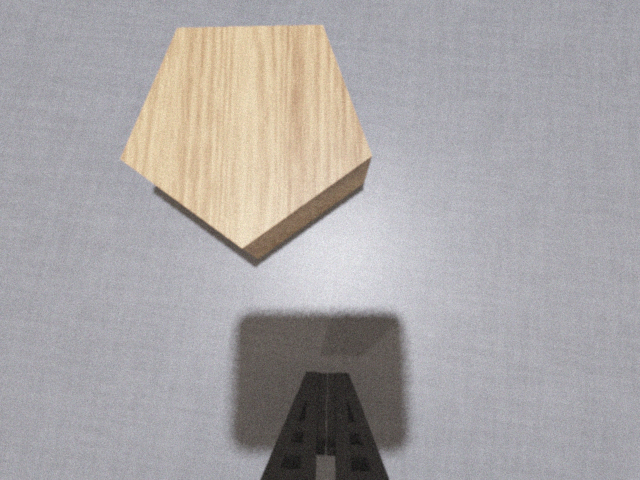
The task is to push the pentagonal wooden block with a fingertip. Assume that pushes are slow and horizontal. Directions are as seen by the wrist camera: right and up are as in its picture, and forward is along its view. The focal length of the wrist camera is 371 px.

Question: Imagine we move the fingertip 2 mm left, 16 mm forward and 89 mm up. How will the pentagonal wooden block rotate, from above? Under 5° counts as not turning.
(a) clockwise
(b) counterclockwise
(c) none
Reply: b

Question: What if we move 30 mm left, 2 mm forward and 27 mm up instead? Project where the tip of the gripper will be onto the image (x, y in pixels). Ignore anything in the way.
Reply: (237, 298)
